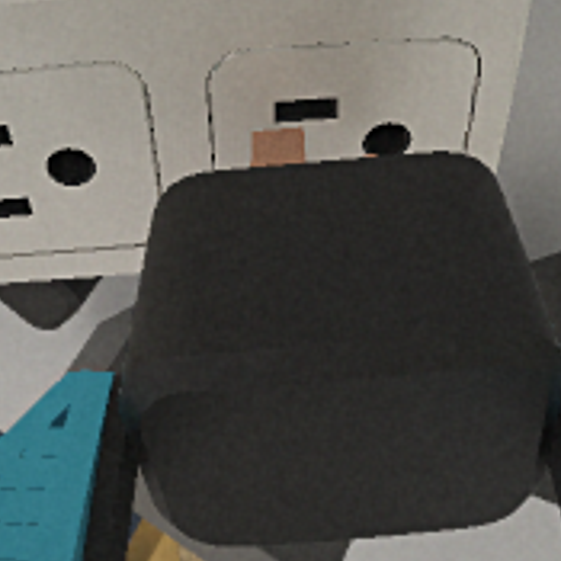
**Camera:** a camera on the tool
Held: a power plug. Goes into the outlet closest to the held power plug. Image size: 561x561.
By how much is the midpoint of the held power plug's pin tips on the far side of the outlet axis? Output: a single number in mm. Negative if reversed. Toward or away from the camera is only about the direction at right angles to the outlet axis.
-1
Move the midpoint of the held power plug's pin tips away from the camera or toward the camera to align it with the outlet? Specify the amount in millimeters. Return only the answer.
away, 1 mm
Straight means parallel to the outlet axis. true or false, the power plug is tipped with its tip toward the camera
false
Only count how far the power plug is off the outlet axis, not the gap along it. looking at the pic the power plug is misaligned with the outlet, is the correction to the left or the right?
to the right
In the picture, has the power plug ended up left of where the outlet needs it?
Yes
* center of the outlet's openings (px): (343,145)
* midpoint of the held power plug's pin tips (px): (323,172)
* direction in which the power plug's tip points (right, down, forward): [-0.01, -0.57, 0.82]
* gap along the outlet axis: 5 mm
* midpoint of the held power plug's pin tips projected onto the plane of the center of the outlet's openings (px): (317,146)
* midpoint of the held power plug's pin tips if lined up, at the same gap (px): (350,170)
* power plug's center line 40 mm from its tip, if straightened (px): (383,450)
